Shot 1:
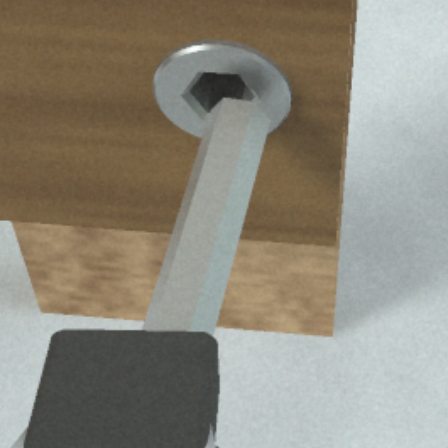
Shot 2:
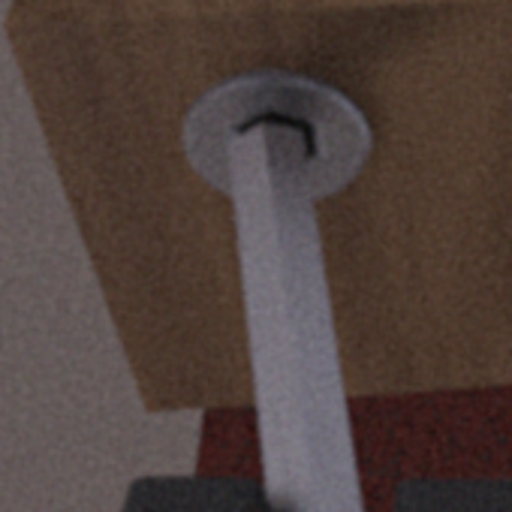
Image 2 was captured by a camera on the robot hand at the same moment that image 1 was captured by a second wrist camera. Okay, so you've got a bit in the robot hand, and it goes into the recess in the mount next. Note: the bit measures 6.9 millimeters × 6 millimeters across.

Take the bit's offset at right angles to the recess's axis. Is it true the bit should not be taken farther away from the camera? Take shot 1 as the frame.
No
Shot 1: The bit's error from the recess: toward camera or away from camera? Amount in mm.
Toward camera, 0.8 mm.
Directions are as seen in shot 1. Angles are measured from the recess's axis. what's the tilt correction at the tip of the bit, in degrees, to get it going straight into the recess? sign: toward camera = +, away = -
-10°
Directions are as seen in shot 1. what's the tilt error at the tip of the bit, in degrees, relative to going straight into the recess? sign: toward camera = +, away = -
+10°
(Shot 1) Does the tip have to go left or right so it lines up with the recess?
Left
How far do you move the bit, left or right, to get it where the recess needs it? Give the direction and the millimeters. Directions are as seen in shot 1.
2.5 mm left
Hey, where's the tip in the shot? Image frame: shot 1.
(241, 112)
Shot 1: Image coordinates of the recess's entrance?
(221, 98)
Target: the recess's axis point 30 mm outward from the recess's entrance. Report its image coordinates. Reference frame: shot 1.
(173, 329)
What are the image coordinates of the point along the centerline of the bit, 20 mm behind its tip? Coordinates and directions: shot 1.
(194, 273)
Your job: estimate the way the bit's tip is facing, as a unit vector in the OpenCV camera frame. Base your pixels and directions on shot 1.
[0.19, -0.79, 0.59]
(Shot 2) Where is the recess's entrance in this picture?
(277, 147)
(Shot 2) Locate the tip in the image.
(267, 145)
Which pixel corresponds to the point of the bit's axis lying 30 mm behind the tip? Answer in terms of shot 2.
(312, 476)
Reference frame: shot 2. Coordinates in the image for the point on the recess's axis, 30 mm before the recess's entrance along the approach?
(252, 453)
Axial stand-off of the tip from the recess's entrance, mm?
2.3 mm
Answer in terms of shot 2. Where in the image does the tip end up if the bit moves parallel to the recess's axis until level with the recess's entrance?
(268, 125)
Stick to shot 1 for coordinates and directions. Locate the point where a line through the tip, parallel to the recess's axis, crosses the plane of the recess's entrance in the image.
(244, 98)
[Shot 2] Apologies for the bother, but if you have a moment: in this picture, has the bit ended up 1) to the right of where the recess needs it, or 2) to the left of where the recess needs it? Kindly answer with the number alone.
2
